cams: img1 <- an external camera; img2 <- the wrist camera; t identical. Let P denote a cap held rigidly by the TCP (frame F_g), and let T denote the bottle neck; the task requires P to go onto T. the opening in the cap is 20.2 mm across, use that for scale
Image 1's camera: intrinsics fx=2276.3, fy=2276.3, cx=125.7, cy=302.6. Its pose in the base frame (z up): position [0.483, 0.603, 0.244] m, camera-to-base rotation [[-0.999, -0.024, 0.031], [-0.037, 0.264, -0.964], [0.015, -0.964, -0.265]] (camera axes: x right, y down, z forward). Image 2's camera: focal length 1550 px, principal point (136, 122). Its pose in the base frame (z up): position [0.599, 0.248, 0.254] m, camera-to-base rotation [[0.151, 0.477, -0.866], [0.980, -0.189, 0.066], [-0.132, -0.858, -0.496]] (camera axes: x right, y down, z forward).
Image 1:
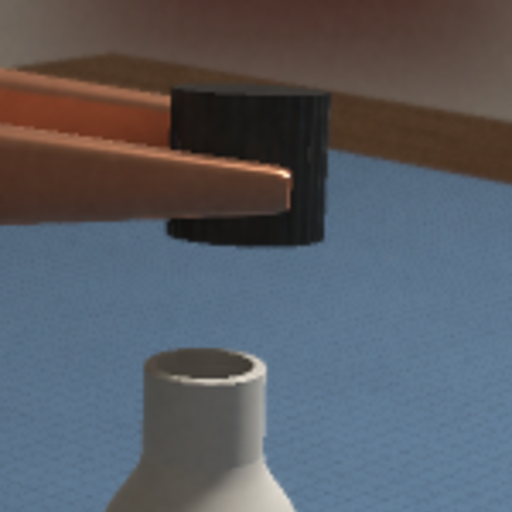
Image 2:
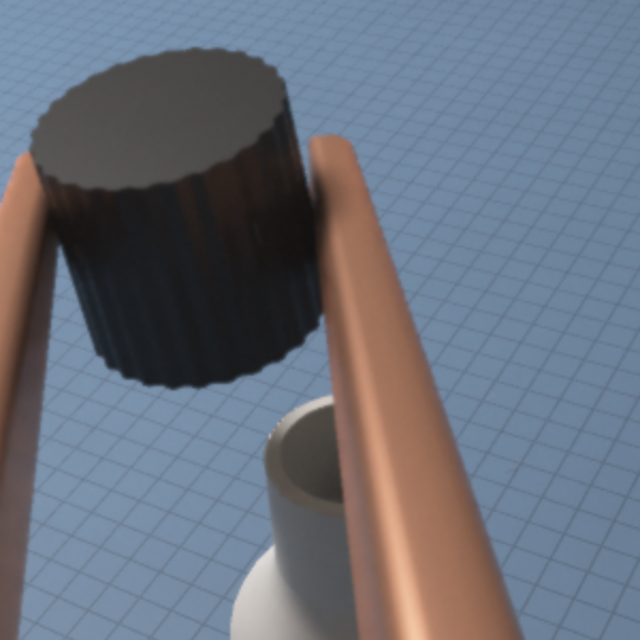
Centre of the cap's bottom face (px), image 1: (244, 236)
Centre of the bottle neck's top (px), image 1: (204, 364)
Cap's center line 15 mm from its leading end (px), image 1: (248, 139)
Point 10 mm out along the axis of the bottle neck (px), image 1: (206, 300)
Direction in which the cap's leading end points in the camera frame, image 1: [-0.03, 0.99, 0.16]
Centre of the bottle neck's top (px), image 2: (353, 450)
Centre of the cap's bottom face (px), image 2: (209, 306)
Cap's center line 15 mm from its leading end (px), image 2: (175, 182)
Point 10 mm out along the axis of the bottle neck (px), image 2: (347, 373)
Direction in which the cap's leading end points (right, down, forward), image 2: [0.24, 0.84, 0.49]
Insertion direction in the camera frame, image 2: [0.13, 0.86, 0.50]
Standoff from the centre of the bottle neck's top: 17 mm
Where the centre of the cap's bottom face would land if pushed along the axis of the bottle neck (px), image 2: (227, 437)
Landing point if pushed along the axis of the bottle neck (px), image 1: (241, 342)
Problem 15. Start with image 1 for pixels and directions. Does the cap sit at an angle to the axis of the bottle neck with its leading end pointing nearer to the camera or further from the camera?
Nearer
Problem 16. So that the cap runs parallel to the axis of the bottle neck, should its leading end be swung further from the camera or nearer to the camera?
Further
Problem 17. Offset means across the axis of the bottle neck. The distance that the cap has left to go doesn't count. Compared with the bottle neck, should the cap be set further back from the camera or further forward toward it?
Further forward
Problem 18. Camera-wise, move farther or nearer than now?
Nearer
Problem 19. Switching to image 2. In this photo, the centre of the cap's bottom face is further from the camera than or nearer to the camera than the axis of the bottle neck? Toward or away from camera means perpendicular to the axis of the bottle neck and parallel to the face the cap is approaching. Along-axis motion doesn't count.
Further
